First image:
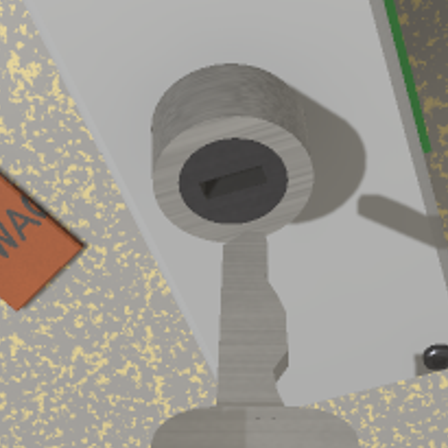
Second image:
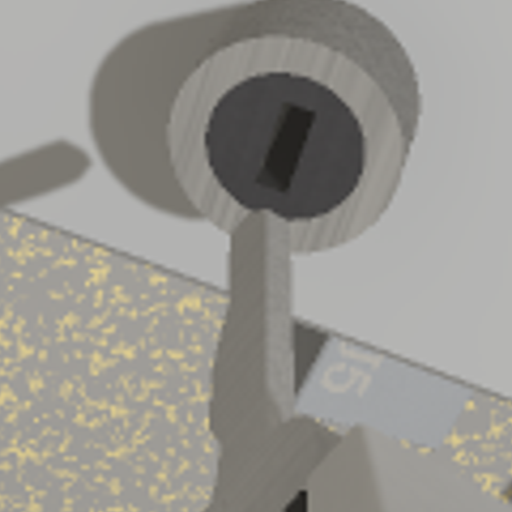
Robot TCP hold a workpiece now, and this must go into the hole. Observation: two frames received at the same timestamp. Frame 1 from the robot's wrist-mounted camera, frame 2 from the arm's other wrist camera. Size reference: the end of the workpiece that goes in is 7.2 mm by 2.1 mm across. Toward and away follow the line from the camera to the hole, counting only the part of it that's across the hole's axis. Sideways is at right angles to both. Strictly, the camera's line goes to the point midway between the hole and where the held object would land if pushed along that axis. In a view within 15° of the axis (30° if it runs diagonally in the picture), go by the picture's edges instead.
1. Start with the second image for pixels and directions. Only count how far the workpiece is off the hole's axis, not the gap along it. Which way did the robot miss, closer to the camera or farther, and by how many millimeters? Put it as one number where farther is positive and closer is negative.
+2.0 mm
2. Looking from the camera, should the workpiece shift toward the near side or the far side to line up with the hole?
Near side
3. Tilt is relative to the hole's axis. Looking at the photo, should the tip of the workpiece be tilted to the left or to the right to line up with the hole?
To the right.
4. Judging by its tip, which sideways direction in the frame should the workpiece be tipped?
Right
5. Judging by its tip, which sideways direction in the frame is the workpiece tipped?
Left
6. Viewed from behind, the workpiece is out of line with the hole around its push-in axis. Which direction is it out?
Clockwise
